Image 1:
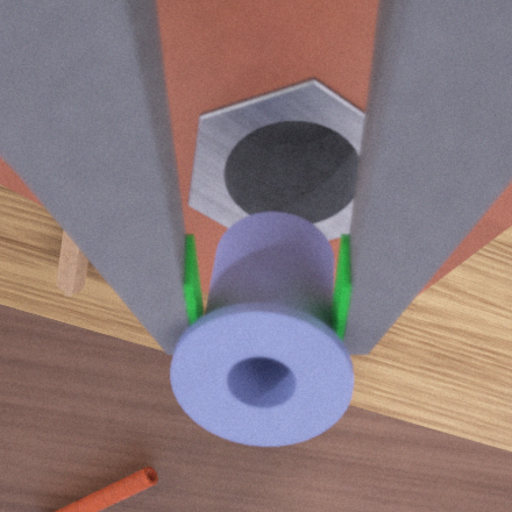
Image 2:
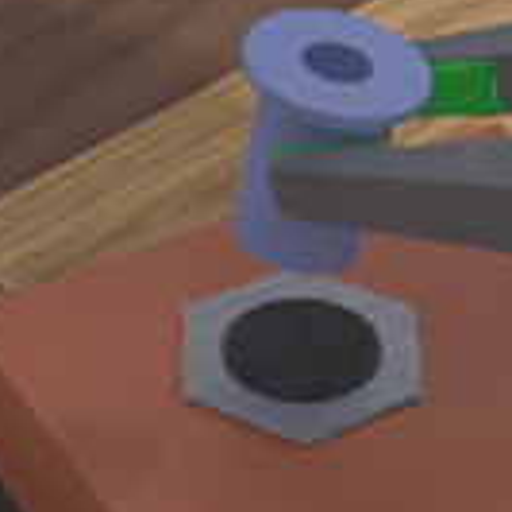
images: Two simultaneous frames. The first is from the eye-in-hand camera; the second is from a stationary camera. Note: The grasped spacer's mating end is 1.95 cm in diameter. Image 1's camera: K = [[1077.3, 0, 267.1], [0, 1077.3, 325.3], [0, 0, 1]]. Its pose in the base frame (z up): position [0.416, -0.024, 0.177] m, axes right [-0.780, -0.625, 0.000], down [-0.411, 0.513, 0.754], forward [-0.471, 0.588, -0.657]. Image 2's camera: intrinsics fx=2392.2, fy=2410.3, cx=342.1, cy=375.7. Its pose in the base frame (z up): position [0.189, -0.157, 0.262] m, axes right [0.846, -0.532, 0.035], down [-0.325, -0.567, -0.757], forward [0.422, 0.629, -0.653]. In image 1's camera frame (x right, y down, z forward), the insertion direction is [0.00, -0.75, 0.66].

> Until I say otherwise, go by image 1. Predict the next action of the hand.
Tilt the grasped spacer's tail end 4° to the right and 9° further from the camera, pivoting on its leading end. Move the grasped spacer 0.3 cm to the right and 0.2 cm nearer to the camera. Then guide it straight in.
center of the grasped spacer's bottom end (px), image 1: [275, 261]
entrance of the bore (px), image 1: [293, 176]
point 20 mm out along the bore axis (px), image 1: [295, 257]
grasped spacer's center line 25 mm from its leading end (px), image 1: [263, 363]
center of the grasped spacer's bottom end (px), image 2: [297, 232]
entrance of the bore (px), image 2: [301, 349]
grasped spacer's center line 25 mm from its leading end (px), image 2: [331, 87]
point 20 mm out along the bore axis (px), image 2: [304, 241]
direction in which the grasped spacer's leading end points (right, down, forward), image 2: [-0.20, 0.75, 0.63]
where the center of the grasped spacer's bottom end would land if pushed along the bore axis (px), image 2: [294, 332]
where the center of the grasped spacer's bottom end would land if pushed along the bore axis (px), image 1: [274, 185]
